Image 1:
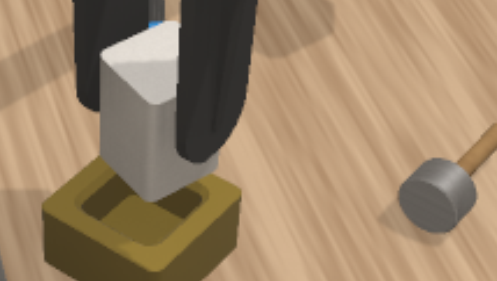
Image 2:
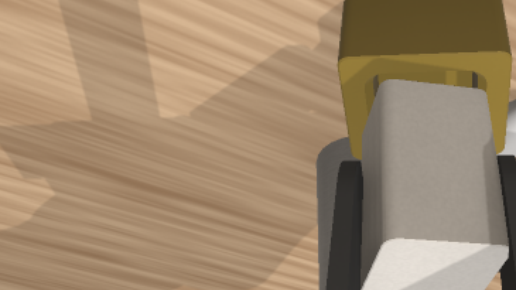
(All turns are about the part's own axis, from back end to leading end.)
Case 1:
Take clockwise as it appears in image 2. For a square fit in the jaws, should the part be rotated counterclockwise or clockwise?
counterclockwise
